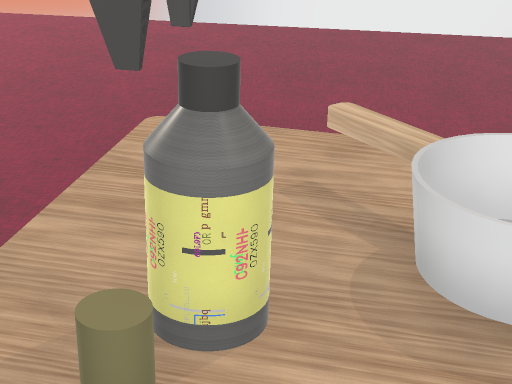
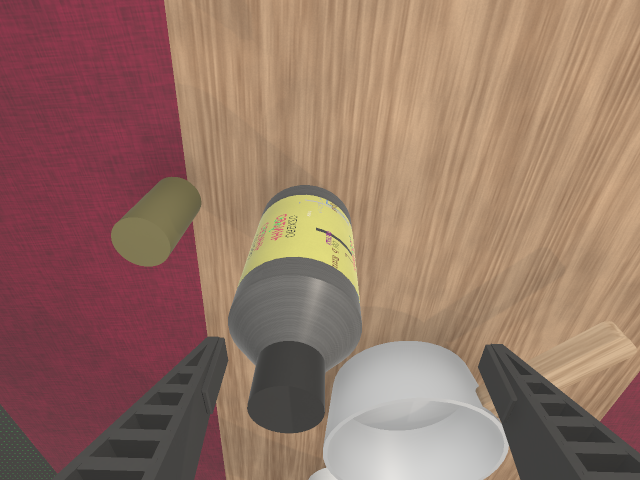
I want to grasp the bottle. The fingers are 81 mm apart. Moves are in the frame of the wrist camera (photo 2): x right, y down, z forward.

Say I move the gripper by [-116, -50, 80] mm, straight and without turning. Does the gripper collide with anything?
Yes

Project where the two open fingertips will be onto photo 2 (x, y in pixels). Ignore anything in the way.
[48, 211] and [198, 214]

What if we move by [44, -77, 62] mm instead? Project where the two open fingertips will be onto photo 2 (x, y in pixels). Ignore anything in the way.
[348, 154] and [514, 158]

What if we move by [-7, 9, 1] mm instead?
[206, 374] and [457, 380]

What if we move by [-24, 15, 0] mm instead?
[151, 395] and [404, 402]

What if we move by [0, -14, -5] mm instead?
[222, 307] and [488, 314]

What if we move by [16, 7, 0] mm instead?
[275, 369] and [529, 376]

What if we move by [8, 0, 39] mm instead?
[268, 321] and [458, 326]

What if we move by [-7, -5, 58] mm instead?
[243, 302] and [412, 306]

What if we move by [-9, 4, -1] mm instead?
[198, 361] and [455, 368]
